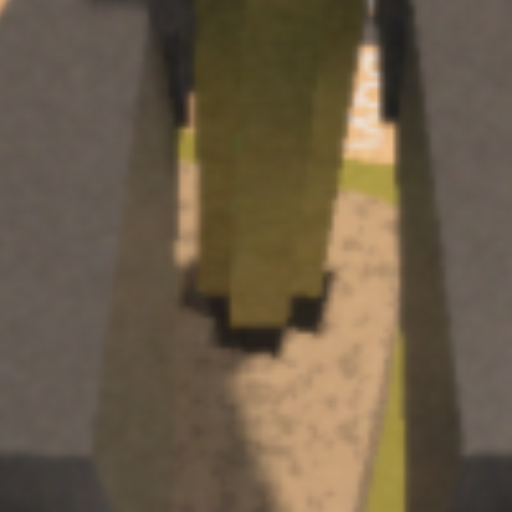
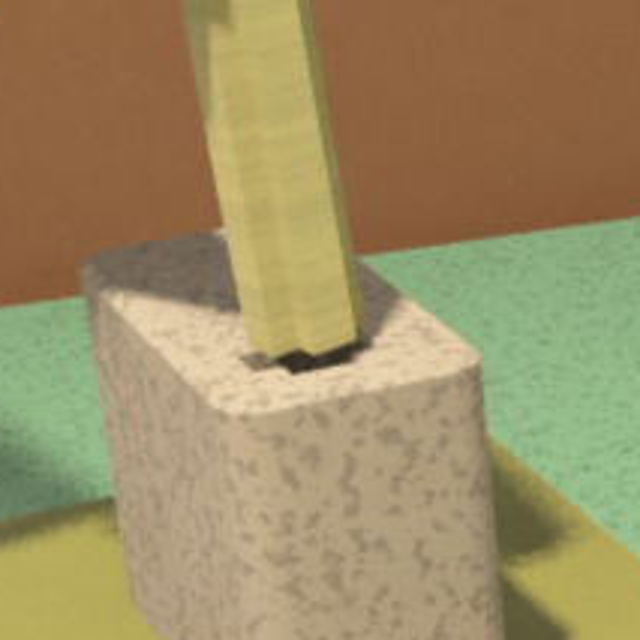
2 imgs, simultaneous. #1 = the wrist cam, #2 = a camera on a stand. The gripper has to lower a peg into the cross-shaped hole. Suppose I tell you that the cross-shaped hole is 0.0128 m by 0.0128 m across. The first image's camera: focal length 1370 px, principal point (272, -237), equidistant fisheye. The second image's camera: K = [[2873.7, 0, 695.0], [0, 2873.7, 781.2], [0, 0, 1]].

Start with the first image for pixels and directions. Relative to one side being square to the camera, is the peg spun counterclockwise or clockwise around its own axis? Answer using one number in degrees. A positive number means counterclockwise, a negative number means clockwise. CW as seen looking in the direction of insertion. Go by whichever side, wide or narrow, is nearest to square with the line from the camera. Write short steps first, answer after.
Across its leading end, its midline runs from (197, 268) to (320, 271)
Square to the camera, that would run from (198, 264) to (320, 274)
So it's rolled about 3° counterclockwise
So: 3
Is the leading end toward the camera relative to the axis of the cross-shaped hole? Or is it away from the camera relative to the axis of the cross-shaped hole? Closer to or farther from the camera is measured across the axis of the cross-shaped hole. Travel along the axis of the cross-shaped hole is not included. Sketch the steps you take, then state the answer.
The first image: leading end at (258, 269), cross-shaped hole at (257, 288)
The second image: leading end at (307, 334), cross-shaped hole at (304, 348)
Let g be the gap along the axis, d the offset away from the first image's camera, and s the offset to the right in the first image
s ≈ 0.2 mm
In the first image it looks 1.7 mm out along the axis: 0.45 g + 0.89 d = 1.7
In the second image it looks 1.4 mm out along the axis: 0.94 g - 0.28 d - 0.19 s = 1.4
Solving: g = 1.8 mm, d = 1.0 mm
So: away
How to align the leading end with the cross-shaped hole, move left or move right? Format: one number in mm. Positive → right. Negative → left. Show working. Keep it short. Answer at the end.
Leading end at (258, 269), cross-shaped hole at (257, 288)
Gap along the axis ≈ 1.8 mm
Pushed straight in, it lands at (259, 278)
Its miss has a component of 2.5 px right
Scale that way ≈ 10.81 px/mm
Offset = 2.5 / 10.81 = 0.2 mm
So: -0.2
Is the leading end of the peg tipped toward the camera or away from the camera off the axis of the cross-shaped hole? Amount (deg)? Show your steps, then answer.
If it were straight, the peg would be seen about 27° from end-on
It's seen about 26° from end-on
Its back end leans 27 - 26 = 1° toward the camera, so its leading end points away from the camera
So: away, 1 degree
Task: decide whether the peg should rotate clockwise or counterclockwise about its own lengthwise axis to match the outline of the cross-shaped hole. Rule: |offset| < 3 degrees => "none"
clockwise
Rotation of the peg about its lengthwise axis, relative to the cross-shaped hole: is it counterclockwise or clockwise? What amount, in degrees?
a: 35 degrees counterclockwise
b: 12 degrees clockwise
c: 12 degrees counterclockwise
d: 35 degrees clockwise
c
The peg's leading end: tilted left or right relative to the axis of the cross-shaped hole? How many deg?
left, 4 degrees
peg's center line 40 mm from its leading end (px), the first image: (278, 12)
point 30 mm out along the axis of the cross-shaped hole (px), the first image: (244, 111)
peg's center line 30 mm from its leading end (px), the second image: (253, 48)
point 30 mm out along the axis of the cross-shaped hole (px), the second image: (271, 61)
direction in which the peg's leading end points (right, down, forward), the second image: [0.11, 0.86, 0.50]
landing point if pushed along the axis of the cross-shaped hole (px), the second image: (309, 351)
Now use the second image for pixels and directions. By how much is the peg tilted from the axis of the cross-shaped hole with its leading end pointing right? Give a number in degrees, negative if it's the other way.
4
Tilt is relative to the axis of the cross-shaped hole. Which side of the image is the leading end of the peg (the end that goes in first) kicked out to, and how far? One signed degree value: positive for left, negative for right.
-4°
